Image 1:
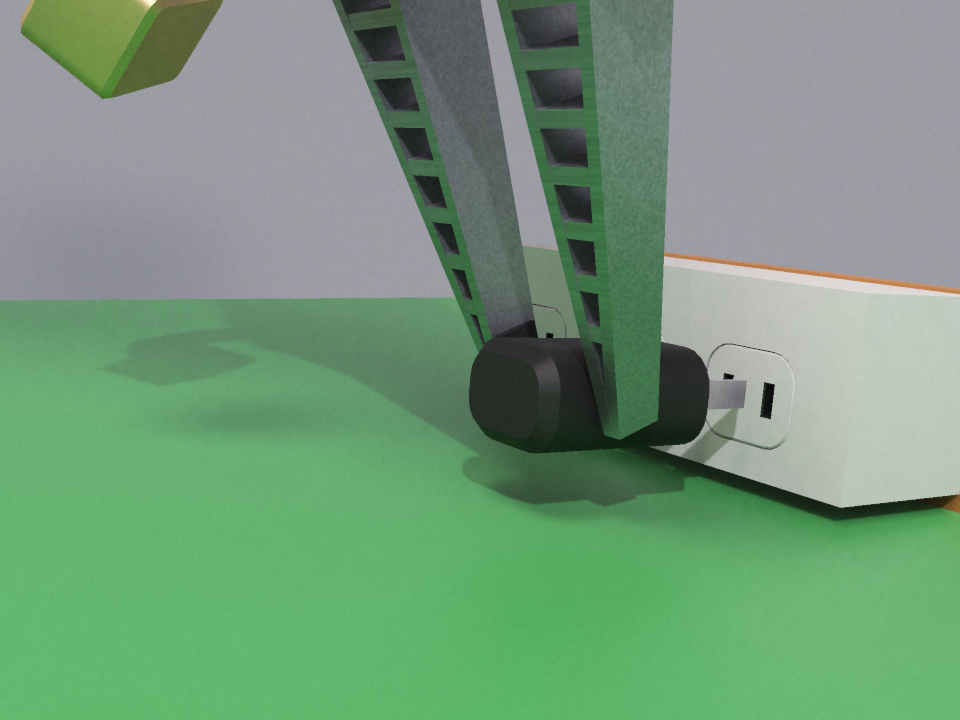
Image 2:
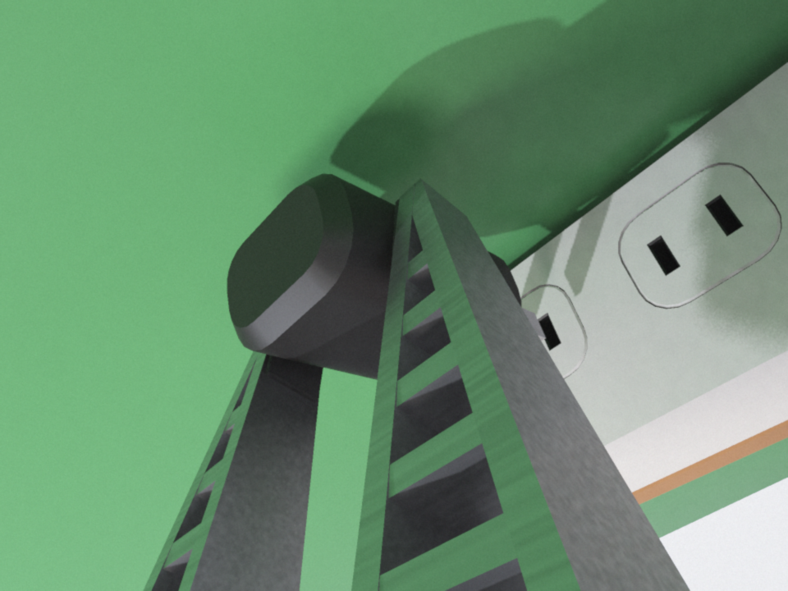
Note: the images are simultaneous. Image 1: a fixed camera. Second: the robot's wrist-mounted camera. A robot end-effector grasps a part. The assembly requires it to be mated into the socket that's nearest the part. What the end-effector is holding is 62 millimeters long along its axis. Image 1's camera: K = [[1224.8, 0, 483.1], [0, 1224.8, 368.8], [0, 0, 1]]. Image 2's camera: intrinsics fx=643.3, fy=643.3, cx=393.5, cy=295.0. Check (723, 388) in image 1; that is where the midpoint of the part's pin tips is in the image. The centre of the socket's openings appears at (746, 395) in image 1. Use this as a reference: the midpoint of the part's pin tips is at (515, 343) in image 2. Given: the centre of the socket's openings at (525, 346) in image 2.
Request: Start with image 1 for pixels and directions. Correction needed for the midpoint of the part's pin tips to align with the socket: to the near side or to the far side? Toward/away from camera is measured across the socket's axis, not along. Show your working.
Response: Image 1: tip at (723, 388), socket at (746, 395)
Image 2: tip at (515, 343), socket at (525, 346)
Let g be the gap along the axis, d the offset away from image 1's camera, and s the offset downward in image 1
s ≈ -1.8 mm
In image 1 it looks 5.1 mm out along the axis: 0.68 g + 0.73 d = 5.1
In image 2 it looks 2.3 mm out along the axis: 0.59 g - 0.41 d + 0.69 s = 2.3
Solving: g = 6.6 mm, d = 0.8 mm
Answer: Near side
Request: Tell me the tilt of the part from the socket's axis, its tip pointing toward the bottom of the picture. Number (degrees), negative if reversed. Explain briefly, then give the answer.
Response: Tip at (723, 388)
50 mm back along its center line: (550, 393)
If it were straight, that would be at (550, 393)
The difference has a component of 0.0 px toward the bottom of the picture
At about 4.86 px/mm, that's 0.0 / 4.86 = 0.0 mm
Its back end leans asin(0.0 / 50) = 0° that way
Answer: 0
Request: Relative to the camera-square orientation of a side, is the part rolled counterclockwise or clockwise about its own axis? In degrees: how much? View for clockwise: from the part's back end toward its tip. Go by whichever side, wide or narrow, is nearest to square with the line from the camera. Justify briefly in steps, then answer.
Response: Across its tip, its midline runs from (722, 402) to (725, 375)
Square to the camera, that would run from (724, 402) to (723, 374)
So it's rolled about 11° clockwise
Answer: Clockwise, 11°
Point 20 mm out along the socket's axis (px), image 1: (683, 397)
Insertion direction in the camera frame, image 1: [0.82, -0.01, 0.57]
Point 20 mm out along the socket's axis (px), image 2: (468, 326)
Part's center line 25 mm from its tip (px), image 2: (437, 315)
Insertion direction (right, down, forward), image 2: [0.71, 0.26, 0.66]
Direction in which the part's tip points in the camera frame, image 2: [0.71, 0.26, 0.66]
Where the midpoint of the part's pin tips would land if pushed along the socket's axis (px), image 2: (532, 349)
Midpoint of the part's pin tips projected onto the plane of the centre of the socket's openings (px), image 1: (743, 388)
